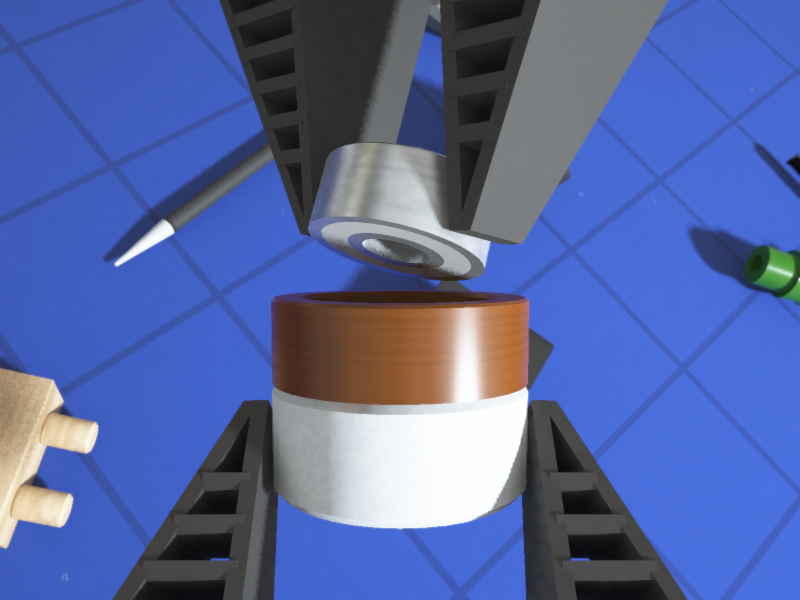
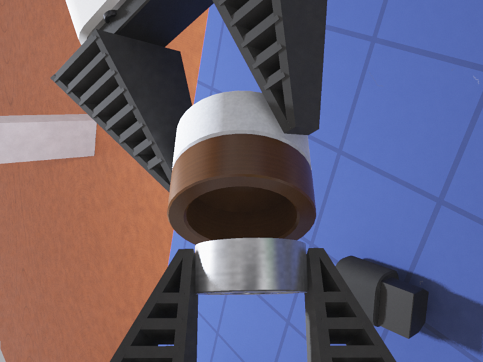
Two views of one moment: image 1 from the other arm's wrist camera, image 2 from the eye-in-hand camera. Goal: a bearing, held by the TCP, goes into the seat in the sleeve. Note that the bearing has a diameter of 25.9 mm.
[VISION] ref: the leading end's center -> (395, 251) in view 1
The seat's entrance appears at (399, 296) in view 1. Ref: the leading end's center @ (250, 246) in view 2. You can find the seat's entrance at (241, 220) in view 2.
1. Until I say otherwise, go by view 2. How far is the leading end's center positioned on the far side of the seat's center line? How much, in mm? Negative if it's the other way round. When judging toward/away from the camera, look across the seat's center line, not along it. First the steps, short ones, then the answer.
View 2: leading end at (250, 246), seat at (241, 220)
View 1: leading end at (395, 251), seat at (399, 296)
Let g be the gap along the axis, d the offset away from view 2's camera, and s the offset to the right in view 2
s ≈ 2.1 mm
In view 2 it looks 6.1 mm out along the axis: 0.85 g + 0.52 d - 0.01 s = 6.1
In view 1 it looks -0.6 mm across the axis (right is positive): 0.68 d - 0.73 s = -0.6
Solving: g = 6.4 mm, d = 1.4 mm
Answer: +1.4
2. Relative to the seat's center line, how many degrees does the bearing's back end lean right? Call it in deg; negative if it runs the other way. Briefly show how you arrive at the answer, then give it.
Leading end at (250, 246)
10 mm back along its center line: (251, 289)
If it were straight, that would be at (250, 286)
The difference has a component of 0.7 px right
At about 4.44 px/mm, that's 0.7 / 4.44 = 0.2 mm
Its back end leans asin(0.2 / 10) = 1° that way, so its leading end points left
Answer: +1
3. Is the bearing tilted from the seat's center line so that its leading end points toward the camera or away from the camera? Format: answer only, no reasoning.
toward
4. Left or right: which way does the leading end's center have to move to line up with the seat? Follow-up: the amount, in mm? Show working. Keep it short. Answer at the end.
Leading end at (250, 246), seat at (241, 220)
Gap along the axis ≈ 6.3 mm
Pushed straight in, it lands at (250, 223)
Its miss has a component of 8.7 px right
Scale that way ≈ 4.13 px/mm
Offset = 8.7 / 4.13 = 2.1 mm
Answer: left, 2.1 mm
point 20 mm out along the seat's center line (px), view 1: (400, 152)
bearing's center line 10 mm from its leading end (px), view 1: (411, 187)
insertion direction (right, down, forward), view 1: [0.00, 1.00, 0.07]
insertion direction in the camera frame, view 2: [0.00, -0.80, 0.60]
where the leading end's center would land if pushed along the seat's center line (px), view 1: (395, 295)
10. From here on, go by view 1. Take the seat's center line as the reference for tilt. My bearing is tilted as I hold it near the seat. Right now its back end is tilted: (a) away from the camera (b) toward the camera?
a
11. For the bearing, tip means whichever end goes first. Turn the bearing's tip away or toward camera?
away
